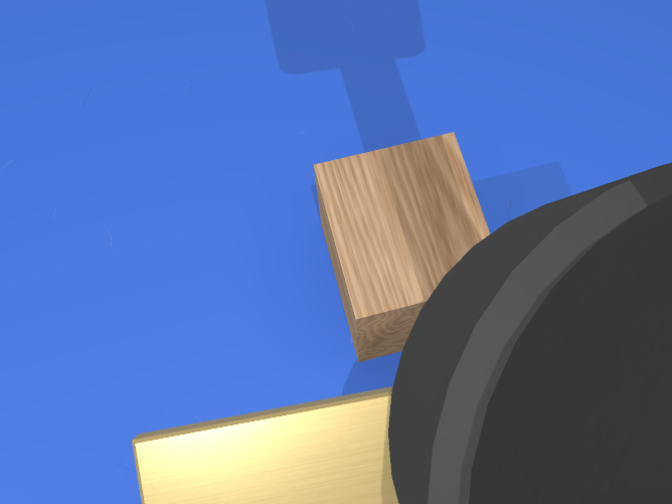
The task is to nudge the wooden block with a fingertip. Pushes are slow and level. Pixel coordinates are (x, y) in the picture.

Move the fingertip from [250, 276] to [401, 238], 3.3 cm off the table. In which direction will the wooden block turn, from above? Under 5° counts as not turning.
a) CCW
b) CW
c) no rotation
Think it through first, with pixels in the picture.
In the picture, it goes mostly right.
The center of mass is at [405, 249]. Projected to the push's height, it's at [406, 237].
The push's line passes through the center of mass.
Pushing right, through the center of mass, slides it with almost no turn.
Answer: c
